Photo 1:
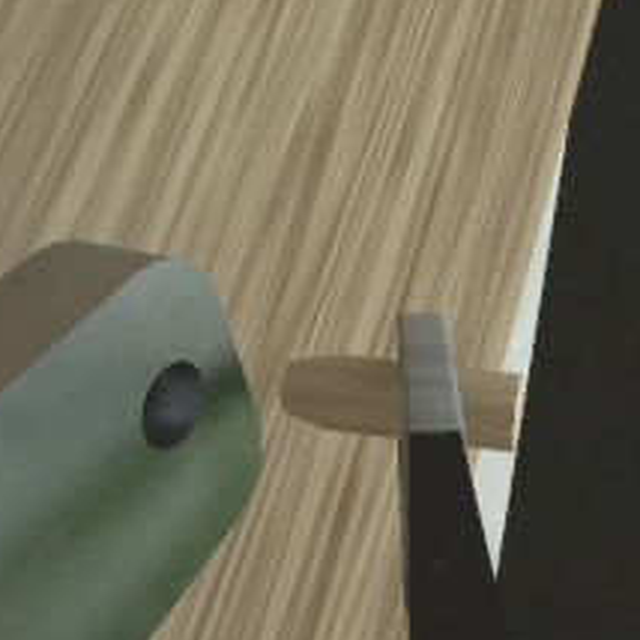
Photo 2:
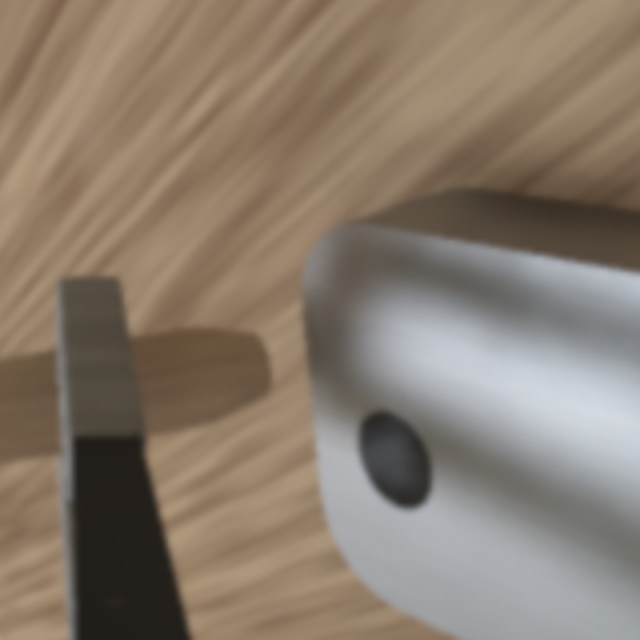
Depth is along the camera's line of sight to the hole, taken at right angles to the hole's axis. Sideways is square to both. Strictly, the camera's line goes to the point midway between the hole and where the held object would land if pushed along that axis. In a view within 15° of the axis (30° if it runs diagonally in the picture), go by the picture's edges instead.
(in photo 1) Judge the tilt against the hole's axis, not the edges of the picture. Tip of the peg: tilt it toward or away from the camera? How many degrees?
Away, 12°
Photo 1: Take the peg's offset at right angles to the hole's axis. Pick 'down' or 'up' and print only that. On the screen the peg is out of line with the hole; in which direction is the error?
up
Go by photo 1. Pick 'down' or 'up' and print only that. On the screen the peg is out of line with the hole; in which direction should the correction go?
down
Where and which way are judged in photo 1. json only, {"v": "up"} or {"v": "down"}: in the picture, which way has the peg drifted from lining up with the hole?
{"v": "up"}
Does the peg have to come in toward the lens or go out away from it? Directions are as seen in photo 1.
in
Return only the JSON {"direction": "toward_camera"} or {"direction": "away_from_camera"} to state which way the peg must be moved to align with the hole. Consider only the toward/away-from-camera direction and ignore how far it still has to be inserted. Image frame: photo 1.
{"direction": "toward_camera"}
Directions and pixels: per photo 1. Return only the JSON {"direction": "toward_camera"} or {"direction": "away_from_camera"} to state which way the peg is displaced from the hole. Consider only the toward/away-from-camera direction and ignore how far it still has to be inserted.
{"direction": "away_from_camera"}
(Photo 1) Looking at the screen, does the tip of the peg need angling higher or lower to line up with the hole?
Higher
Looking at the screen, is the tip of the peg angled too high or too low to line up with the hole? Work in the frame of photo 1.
Too low
